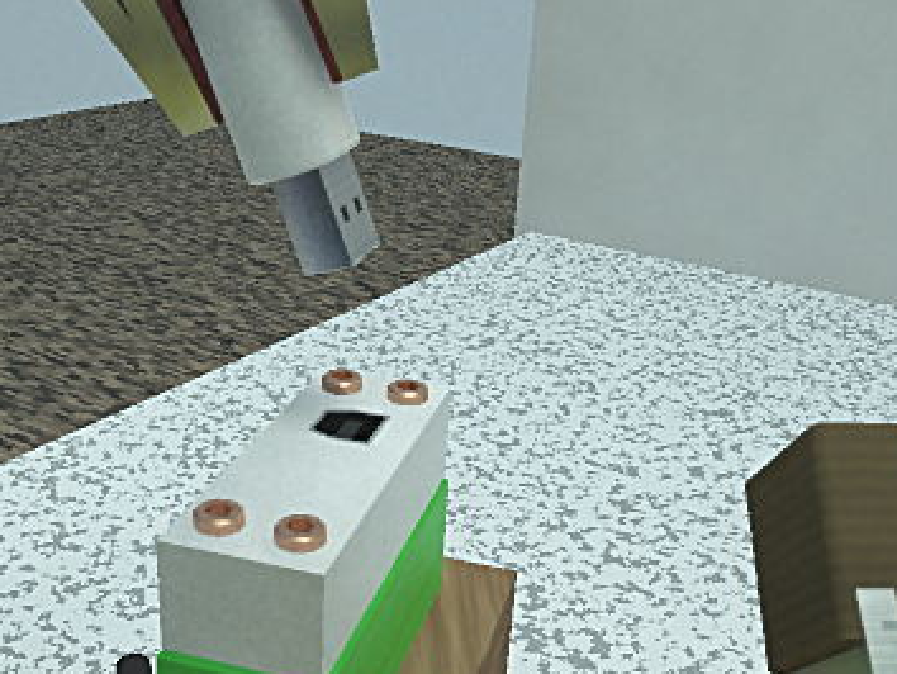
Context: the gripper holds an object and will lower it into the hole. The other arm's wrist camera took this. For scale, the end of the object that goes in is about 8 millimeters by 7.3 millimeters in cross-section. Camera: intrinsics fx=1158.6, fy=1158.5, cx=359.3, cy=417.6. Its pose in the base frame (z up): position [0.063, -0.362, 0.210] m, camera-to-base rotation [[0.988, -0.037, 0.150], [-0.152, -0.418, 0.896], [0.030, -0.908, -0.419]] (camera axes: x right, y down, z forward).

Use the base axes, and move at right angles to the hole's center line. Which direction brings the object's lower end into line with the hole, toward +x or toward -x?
+x
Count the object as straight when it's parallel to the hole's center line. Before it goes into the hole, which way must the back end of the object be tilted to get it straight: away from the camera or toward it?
The back end must be tilted 5° toward the camera.
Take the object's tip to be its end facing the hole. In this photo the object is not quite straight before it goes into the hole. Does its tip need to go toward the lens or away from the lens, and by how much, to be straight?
Away from the lens, 5°
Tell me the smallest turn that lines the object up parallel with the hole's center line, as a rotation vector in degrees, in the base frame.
[8, 20, 0]
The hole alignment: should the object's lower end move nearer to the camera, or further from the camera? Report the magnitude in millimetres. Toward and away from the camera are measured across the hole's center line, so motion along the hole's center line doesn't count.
further, 1 mm
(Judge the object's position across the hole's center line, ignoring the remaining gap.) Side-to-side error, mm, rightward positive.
-1 mm
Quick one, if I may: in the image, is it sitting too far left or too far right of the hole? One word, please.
left
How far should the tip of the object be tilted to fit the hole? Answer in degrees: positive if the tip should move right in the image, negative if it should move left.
-21°
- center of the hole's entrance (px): (348, 425)
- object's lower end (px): (340, 261)
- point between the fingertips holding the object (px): (280, 96)
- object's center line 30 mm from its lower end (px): (250, 5)
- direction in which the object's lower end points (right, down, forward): [0.32, 0.89, 0.33]
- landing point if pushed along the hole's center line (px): (336, 427)
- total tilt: 21°
